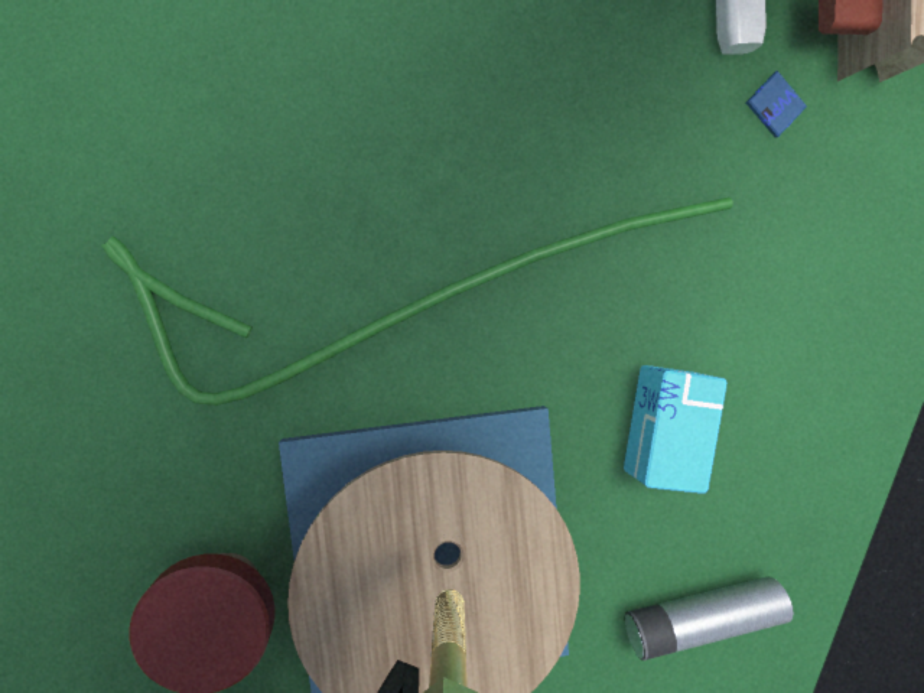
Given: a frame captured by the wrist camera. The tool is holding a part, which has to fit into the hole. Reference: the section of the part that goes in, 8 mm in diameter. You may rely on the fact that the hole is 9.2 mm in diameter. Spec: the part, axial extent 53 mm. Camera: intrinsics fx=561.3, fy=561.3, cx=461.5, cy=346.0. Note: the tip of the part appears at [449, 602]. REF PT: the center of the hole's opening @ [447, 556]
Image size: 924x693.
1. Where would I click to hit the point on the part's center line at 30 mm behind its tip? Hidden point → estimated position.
[448, 667]
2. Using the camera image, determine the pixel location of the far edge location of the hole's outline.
[450, 569]
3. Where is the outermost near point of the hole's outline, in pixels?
[444, 543]
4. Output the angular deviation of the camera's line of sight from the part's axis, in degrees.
25 degrees
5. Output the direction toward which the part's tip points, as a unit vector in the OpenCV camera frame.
[-0.01, -0.01, 1.00]
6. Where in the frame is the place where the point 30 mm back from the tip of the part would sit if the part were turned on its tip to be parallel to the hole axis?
[465, 676]
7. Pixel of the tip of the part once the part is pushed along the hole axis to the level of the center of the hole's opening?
[437, 545]
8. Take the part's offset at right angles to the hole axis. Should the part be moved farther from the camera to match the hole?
Yes
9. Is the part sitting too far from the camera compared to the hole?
No
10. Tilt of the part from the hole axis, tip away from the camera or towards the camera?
away
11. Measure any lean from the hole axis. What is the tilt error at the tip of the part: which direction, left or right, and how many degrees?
Right, 6°
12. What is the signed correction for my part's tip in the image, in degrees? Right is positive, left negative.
-6°
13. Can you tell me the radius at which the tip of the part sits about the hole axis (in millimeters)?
5.3 mm
